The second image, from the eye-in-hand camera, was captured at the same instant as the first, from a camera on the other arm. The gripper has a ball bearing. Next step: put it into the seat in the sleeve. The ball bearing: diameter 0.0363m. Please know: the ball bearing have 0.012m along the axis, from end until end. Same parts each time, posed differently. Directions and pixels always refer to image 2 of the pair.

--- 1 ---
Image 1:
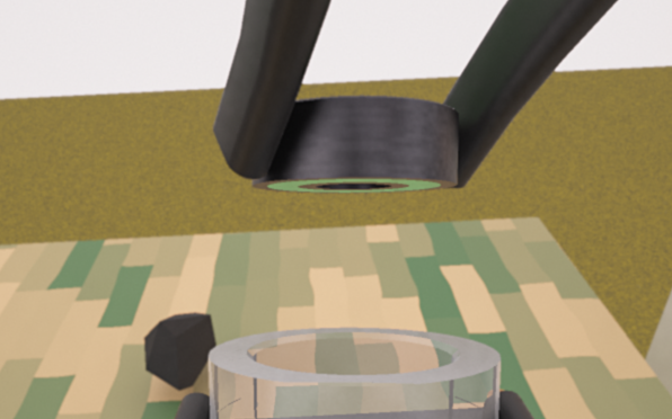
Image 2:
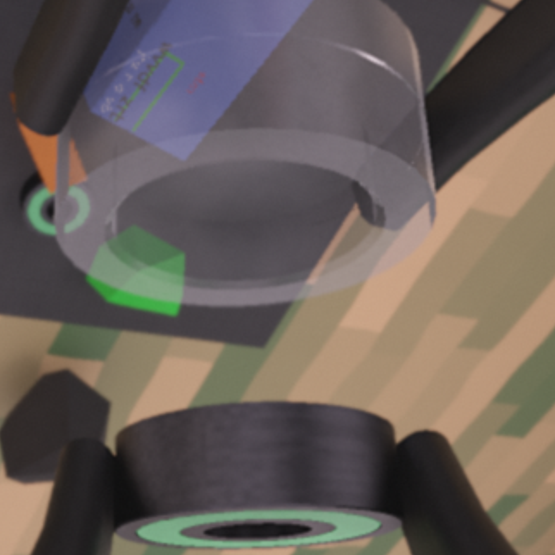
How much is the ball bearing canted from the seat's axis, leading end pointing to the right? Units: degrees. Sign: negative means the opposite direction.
0

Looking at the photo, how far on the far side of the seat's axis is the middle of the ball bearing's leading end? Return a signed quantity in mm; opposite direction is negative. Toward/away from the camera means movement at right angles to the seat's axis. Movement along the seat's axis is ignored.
0
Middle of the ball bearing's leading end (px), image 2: [253, 440]
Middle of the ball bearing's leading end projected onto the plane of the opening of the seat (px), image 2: [243, 234]

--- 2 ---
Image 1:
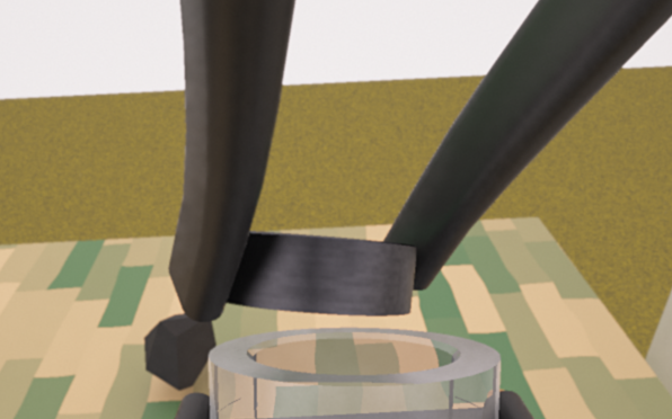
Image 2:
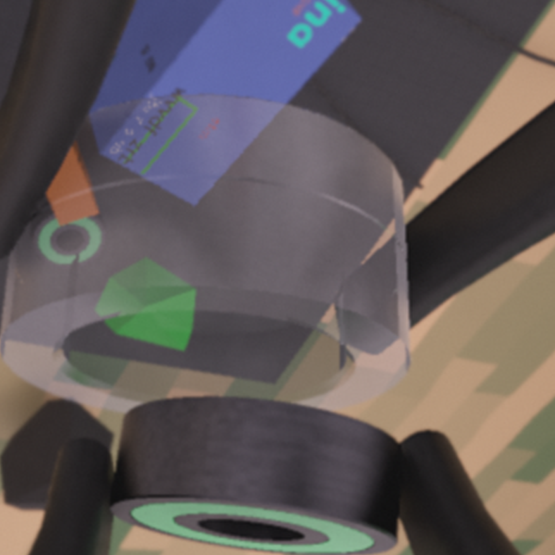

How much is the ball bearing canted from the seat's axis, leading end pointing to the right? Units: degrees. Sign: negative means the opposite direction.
5

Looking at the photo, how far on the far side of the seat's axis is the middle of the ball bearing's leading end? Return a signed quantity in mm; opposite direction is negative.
3
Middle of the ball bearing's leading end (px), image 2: [260, 440]
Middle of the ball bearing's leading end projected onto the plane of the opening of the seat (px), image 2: [261, 375]

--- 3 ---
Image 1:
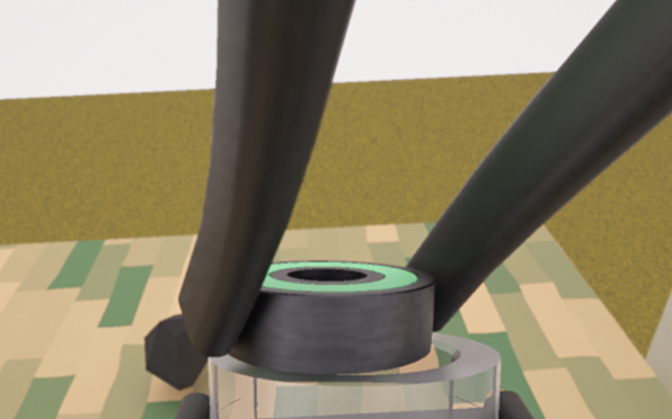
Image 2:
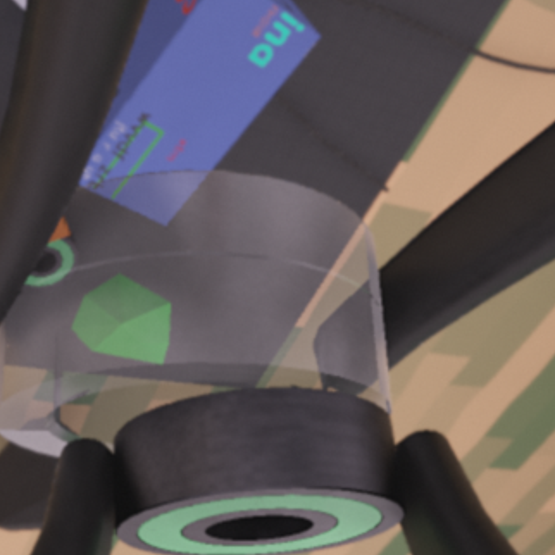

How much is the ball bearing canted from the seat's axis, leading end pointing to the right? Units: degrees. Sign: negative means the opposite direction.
-2

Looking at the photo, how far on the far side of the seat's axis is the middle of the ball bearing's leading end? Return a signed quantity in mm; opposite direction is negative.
-3
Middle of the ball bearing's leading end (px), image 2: [251, 439]
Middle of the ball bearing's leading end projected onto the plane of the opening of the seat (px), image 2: [250, 417]

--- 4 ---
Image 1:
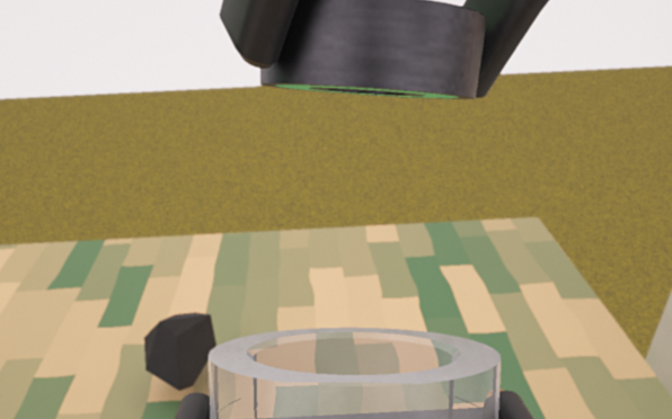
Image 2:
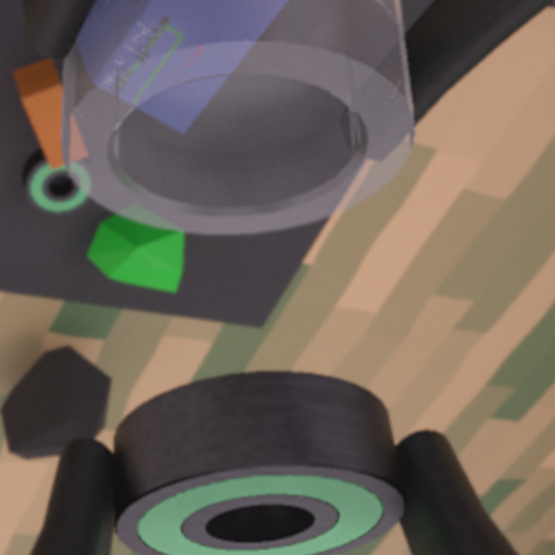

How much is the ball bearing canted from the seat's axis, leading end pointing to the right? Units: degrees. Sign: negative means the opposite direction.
-3

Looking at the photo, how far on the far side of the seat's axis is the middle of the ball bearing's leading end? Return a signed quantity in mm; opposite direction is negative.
-4
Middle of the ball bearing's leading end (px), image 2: [251, 439]
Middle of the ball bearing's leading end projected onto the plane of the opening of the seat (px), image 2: [237, 141]
